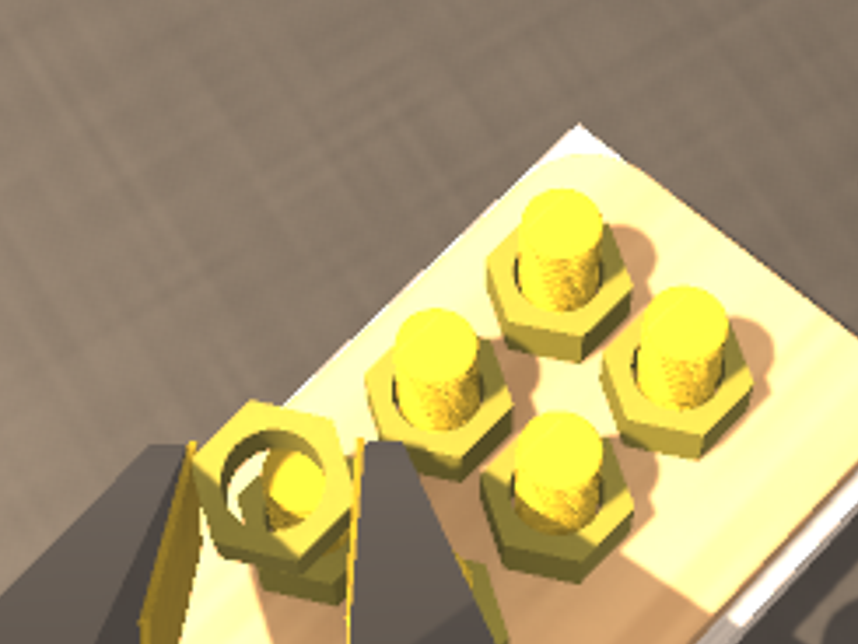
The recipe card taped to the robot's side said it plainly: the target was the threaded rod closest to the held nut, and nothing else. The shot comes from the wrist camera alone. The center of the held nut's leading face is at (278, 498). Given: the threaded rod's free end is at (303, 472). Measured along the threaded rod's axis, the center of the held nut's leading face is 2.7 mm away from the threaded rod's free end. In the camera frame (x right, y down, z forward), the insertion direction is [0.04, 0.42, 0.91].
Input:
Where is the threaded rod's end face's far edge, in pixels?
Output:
(295, 434)
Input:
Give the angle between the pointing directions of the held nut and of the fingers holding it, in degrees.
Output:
34
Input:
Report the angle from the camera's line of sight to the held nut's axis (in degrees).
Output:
14
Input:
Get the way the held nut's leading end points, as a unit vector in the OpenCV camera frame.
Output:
[0.03, 0.29, 0.96]
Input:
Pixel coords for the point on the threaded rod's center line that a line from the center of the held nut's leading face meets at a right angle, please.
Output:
(301, 460)
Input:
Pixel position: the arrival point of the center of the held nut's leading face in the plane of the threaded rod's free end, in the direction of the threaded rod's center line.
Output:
(281, 509)
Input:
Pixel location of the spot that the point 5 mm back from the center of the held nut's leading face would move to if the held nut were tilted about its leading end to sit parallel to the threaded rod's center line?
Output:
(273, 477)
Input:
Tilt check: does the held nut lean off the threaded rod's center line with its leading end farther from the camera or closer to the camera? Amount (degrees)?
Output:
8° farther
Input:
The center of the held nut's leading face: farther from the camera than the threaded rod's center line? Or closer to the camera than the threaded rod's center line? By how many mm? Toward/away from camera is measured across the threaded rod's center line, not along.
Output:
3.1 mm closer
